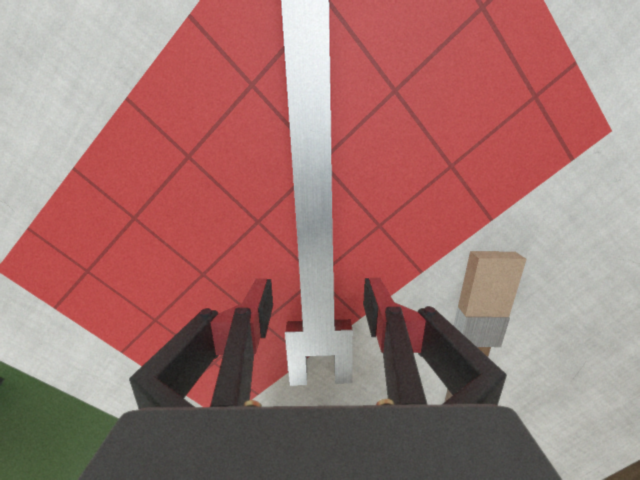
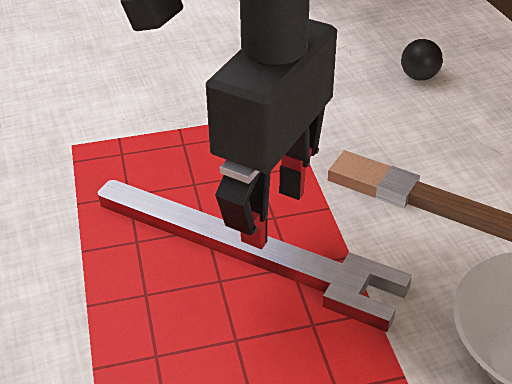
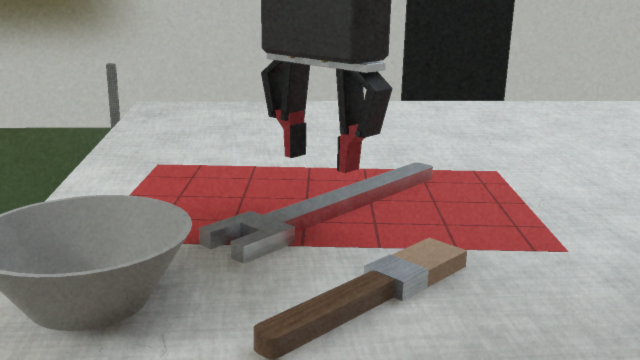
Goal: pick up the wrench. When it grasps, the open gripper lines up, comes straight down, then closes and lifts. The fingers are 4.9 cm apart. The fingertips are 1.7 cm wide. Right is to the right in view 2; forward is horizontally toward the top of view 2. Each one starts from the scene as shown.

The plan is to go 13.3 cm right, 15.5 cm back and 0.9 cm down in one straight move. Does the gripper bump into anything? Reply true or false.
true

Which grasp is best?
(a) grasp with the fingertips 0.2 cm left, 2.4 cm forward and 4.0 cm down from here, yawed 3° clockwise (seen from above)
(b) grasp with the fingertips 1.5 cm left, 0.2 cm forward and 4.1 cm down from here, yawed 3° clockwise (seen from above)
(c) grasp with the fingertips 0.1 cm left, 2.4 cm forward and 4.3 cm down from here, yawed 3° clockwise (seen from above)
(b)

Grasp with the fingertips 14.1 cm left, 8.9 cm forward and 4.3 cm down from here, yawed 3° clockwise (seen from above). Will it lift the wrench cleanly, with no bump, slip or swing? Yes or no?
No

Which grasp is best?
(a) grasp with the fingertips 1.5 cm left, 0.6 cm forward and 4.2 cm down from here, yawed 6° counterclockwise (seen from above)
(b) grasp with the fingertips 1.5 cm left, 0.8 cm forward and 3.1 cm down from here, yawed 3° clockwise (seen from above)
(a)

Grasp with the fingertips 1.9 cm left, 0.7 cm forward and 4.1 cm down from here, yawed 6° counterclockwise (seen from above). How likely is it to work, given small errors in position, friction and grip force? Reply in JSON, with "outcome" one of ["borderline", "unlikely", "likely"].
{"outcome": "likely"}

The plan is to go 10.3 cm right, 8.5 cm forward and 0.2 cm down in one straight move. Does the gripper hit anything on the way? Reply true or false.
false

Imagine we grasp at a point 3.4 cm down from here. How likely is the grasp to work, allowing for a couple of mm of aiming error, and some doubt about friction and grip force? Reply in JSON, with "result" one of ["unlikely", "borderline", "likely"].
{"result": "borderline"}
